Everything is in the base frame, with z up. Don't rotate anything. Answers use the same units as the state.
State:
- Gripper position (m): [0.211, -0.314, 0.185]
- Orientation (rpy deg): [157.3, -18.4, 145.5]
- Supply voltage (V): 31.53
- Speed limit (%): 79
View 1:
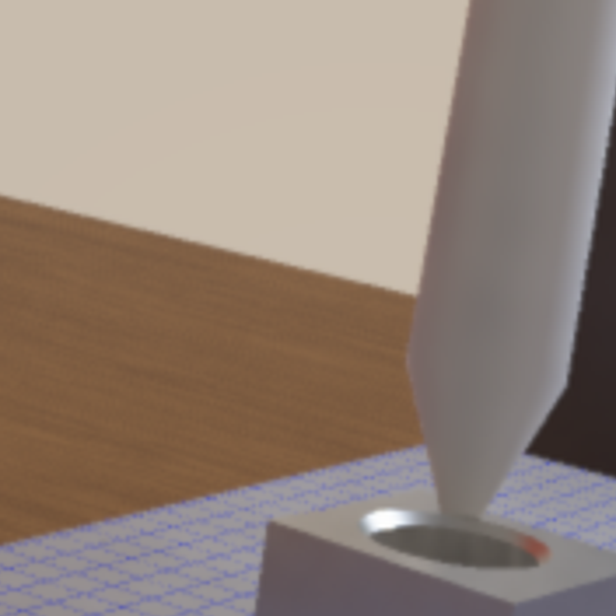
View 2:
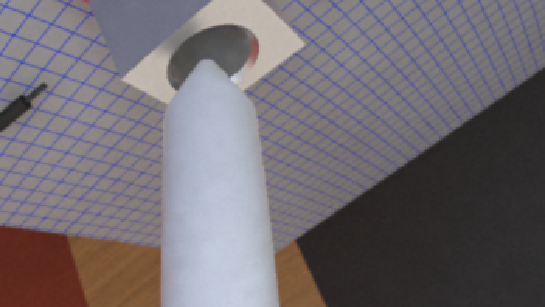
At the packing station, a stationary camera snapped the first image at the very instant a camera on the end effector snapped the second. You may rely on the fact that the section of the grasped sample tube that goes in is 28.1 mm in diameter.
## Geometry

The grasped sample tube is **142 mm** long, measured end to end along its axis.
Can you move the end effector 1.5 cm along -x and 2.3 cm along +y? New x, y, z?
[0.196, -0.291, 0.185]

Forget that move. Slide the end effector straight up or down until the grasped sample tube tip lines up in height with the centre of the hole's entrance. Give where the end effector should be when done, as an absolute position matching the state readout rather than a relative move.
[0.211, -0.314, 0.182]
